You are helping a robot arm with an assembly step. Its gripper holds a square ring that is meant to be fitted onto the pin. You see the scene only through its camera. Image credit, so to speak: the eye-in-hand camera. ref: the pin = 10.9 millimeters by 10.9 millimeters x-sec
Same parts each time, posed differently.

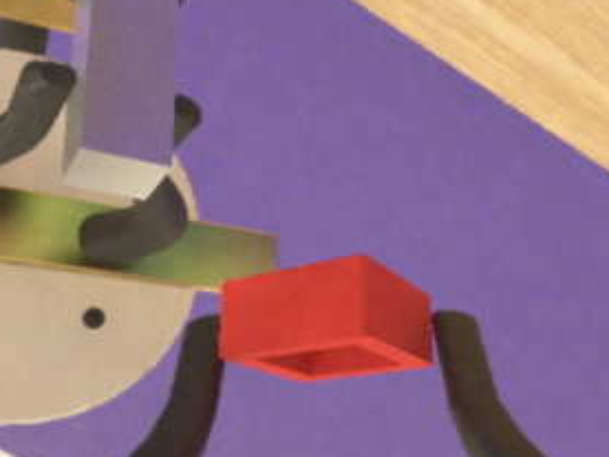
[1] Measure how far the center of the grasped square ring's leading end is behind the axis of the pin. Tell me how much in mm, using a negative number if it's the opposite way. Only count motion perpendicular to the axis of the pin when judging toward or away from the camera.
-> 12.1
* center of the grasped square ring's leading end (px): [329, 288]
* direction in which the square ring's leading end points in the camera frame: [-0.02, -0.96, 0.28]

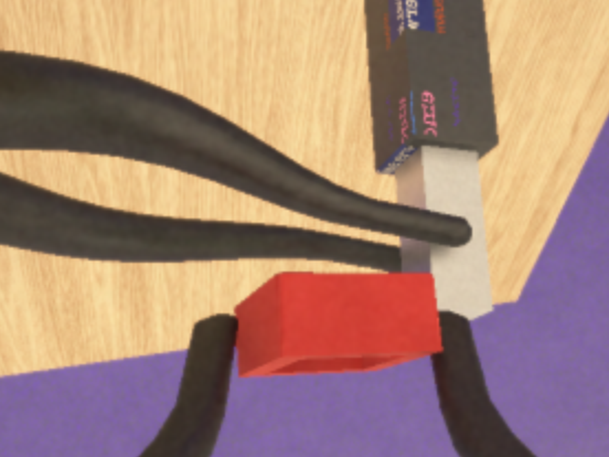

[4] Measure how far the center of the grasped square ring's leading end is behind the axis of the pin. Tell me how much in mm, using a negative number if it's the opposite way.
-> -27.1
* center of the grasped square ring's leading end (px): [328, 290]
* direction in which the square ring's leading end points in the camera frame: [-0.08, -0.98, 0.19]

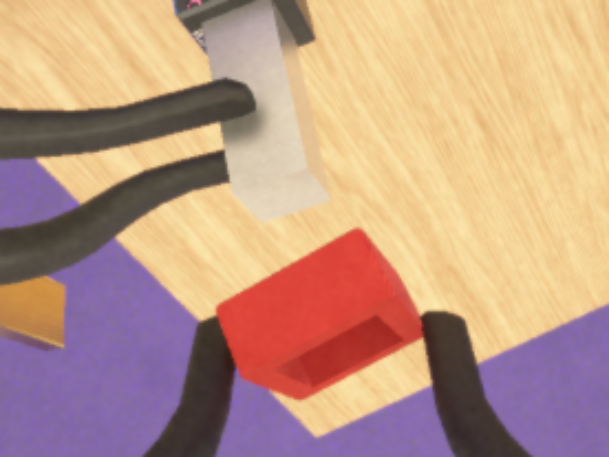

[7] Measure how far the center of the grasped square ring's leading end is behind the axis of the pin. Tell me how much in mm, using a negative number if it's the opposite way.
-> 5.0
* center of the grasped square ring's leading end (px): [312, 289]
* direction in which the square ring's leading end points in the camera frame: [-0.38, -0.84, 0.37]

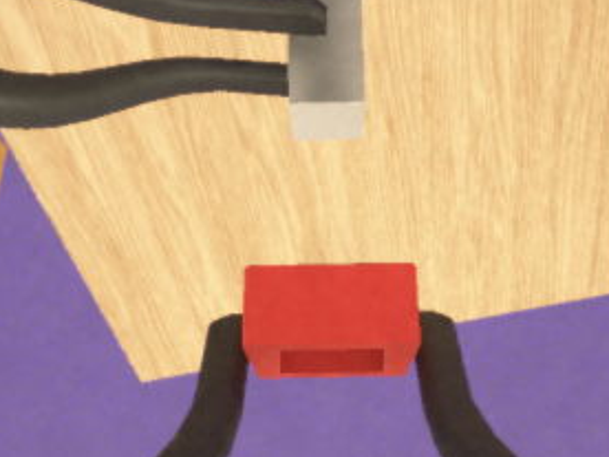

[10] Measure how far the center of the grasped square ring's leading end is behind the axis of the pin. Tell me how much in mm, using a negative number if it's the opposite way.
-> 0.0
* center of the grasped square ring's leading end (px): [330, 288]
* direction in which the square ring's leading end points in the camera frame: [-0.01, -0.96, 0.28]

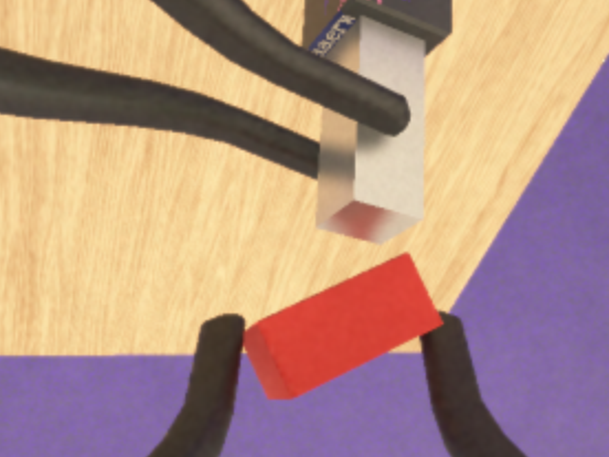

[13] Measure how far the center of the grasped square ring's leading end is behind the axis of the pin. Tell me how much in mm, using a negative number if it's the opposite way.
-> 2.8
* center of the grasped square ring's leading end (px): [317, 295]
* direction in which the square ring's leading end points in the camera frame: [-0.43, -0.90, 0.02]
